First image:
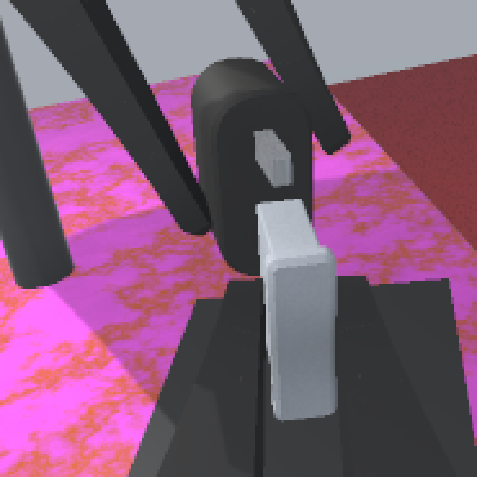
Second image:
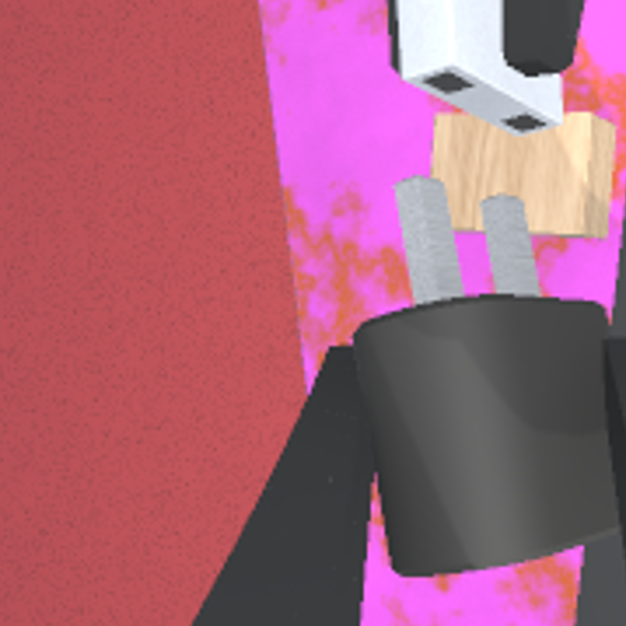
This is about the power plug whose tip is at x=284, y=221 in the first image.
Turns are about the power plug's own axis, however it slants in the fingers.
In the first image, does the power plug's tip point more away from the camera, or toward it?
toward
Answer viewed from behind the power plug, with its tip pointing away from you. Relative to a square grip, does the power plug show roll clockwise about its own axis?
no
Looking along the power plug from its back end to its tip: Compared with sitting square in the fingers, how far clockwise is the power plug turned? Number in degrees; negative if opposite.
-31
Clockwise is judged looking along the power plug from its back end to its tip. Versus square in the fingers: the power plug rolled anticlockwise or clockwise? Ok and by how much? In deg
anticlockwise, 31°
